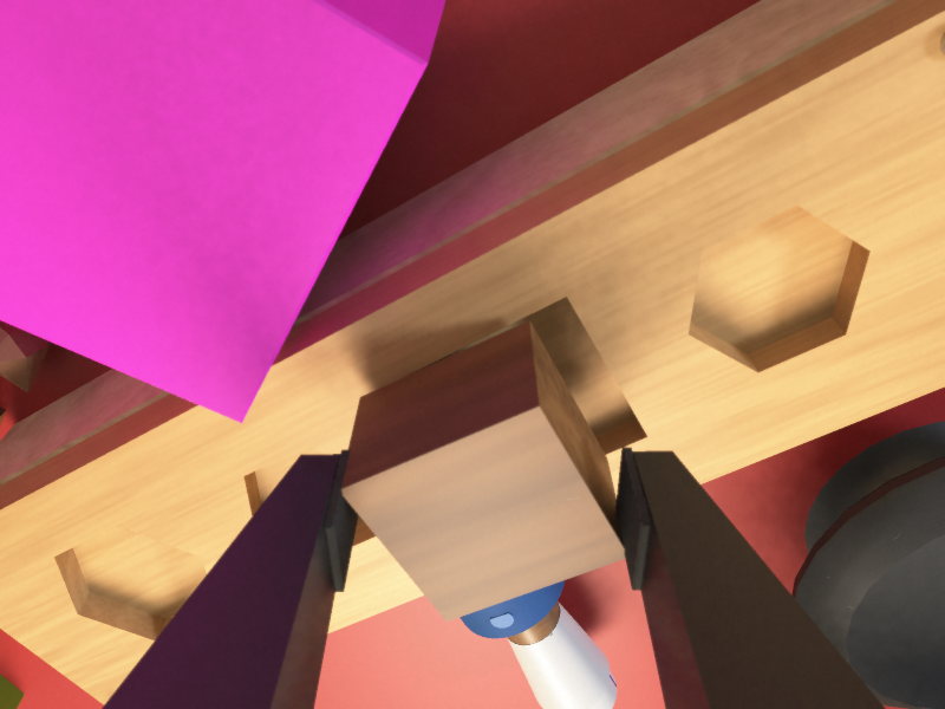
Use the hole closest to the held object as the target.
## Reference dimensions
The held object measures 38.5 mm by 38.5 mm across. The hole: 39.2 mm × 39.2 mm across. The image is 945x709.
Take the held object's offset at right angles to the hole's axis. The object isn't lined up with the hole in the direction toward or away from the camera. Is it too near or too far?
Too far

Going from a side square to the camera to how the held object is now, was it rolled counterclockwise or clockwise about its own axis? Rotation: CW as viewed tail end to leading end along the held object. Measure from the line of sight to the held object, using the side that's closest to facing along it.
counterclockwise

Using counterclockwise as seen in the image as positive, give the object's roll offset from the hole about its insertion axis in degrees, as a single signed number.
-2

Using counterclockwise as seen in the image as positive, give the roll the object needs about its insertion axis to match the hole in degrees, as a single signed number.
2

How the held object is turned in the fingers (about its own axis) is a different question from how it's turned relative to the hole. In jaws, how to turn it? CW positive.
+27°

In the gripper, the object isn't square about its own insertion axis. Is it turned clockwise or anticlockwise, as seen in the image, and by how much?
anticlockwise, 27°

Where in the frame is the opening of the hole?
[524, 409]

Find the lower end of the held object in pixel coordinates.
[486, 428]

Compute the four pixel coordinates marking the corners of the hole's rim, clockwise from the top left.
[396, 380], [566, 296], [647, 436], [489, 504]

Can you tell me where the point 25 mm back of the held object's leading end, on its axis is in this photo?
[488, 511]

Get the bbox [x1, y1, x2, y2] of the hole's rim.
[396, 296, 647, 504]

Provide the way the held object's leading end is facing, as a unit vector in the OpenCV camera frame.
[0.01, -0.53, 0.85]

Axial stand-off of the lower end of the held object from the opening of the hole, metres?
0.0029 m

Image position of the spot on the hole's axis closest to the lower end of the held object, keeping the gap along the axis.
[525, 417]

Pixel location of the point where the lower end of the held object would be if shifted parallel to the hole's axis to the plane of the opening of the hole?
[486, 420]
